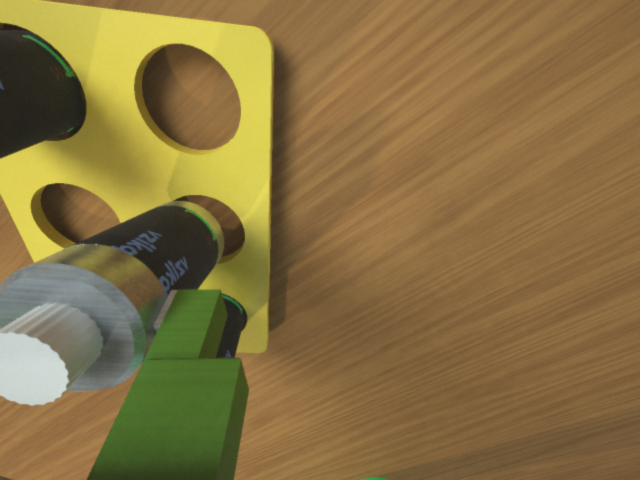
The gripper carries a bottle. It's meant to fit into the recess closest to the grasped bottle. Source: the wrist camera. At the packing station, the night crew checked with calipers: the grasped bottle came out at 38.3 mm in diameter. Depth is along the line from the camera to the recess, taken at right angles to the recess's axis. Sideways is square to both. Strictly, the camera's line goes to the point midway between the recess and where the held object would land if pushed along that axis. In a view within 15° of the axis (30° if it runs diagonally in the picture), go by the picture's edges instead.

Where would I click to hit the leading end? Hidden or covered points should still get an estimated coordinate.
(185, 238)

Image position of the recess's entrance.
(203, 232)

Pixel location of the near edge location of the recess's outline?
(221, 202)

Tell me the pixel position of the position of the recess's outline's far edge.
(187, 259)

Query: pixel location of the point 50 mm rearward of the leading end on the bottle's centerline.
(129, 284)

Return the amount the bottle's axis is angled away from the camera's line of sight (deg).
28°

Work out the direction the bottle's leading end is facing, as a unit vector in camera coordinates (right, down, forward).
[-0.02, -0.31, 0.95]

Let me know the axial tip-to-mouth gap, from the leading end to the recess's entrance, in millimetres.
11 mm

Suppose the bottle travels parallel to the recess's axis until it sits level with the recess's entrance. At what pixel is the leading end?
(193, 226)

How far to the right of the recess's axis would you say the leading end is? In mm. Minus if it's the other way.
-6

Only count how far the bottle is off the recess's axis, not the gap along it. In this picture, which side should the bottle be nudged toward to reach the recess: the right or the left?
It should be nudged toward the right.

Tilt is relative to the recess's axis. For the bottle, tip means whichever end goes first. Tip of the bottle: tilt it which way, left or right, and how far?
8° to the left

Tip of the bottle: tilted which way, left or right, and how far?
8° to the right

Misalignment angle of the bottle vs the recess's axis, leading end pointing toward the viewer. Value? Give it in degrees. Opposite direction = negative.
-12

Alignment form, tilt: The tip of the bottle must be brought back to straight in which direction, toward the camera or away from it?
The tip must be brought back 12° toward the camera.
